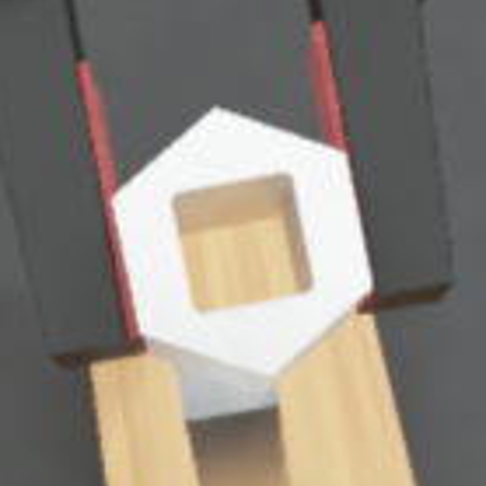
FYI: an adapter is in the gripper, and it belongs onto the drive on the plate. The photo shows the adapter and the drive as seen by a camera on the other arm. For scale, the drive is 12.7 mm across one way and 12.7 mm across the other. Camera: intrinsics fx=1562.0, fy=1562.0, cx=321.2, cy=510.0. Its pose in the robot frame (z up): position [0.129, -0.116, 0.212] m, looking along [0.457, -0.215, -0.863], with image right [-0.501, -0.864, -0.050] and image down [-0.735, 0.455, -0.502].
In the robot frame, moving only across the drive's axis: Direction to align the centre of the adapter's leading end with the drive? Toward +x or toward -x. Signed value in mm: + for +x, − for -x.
1.2
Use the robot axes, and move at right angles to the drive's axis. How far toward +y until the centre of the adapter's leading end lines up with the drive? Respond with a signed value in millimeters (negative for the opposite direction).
3.5
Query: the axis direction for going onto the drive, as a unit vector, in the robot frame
[0.00, 0.00, -1.00]
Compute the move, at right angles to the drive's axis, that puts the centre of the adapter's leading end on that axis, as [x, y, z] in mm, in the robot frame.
[1.2, 3.5, 0.0]
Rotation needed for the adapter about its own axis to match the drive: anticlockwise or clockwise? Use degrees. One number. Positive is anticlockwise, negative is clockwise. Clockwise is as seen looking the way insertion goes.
-2
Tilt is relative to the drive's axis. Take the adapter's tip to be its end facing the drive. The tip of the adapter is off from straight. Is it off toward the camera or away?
away
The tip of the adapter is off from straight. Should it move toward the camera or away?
toward
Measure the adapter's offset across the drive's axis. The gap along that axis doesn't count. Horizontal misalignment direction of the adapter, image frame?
right
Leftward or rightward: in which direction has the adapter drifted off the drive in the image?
Rightward
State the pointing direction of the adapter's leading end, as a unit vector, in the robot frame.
[0.49, -0.16, -0.86]
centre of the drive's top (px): (224, 373)
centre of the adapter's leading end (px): (239, 280)
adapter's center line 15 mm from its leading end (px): (241, 260)
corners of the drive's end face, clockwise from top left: (170, 343), (264, 326), (280, 404), (183, 421)
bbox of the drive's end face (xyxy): [170, 326, 280, 421]
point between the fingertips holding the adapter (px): (252, 327)
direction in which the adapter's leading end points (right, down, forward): [-0.07, 0.00, 1.00]
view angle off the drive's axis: 36°
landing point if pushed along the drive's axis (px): (252, 368)
